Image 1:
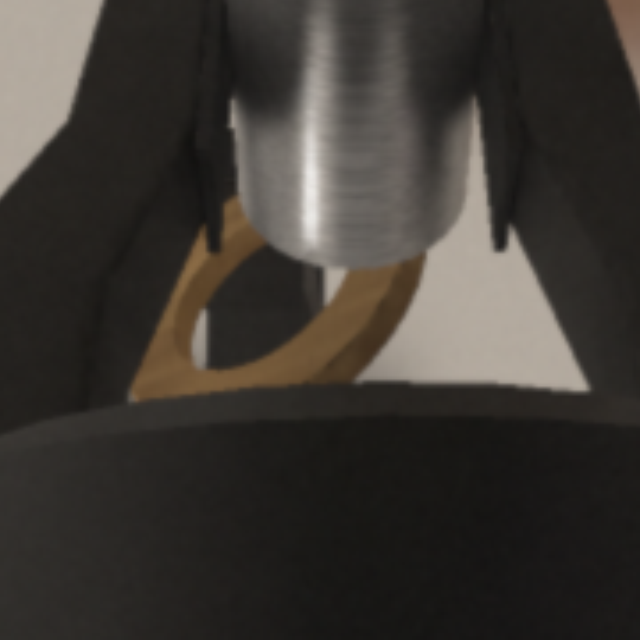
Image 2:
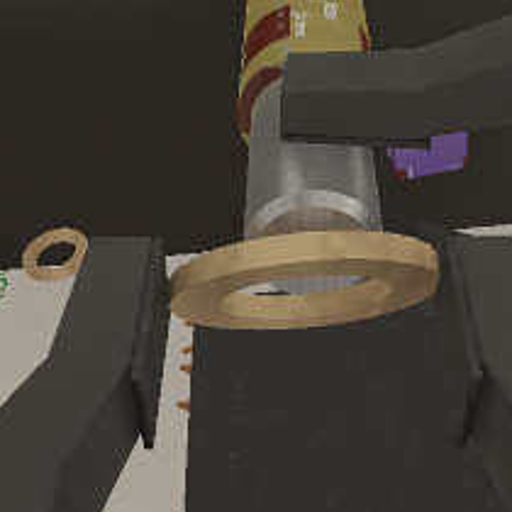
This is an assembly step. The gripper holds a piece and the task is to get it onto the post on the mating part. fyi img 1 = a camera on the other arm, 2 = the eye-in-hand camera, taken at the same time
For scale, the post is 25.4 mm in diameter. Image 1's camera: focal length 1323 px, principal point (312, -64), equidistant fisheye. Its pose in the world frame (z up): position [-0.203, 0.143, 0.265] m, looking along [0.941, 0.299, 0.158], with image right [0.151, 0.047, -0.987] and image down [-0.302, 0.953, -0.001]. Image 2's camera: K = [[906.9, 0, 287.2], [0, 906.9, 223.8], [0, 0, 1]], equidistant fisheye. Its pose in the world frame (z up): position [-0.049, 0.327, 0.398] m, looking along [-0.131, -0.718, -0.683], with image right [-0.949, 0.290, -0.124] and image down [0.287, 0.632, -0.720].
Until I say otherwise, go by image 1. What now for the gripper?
Tilt the piece's tail end 32° left and 7° farther from the camera, pivoting on its leading end. Shift the piece 11.1 mm right and 2.6 mm closer to the camera. Then push it straight on.
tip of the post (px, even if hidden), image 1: (352, 196)
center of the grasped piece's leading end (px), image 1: (260, 283)
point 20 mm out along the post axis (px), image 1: (351, 309)
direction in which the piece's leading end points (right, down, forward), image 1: [-0.54, -0.74, -0.39]
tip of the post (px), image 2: (314, 253)
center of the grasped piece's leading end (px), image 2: (303, 273)
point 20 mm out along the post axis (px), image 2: (316, 334)
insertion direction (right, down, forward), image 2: [0.00, -0.63, 0.78]
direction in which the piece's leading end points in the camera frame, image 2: [-0.09, -0.94, 0.32]
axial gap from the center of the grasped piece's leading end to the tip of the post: 17.6 mm
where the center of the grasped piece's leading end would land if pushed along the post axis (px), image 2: (302, 204)
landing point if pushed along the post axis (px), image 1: (254, 182)
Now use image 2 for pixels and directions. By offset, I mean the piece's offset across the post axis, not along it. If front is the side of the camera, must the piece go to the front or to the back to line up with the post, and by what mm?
To the back, 11.2 mm.
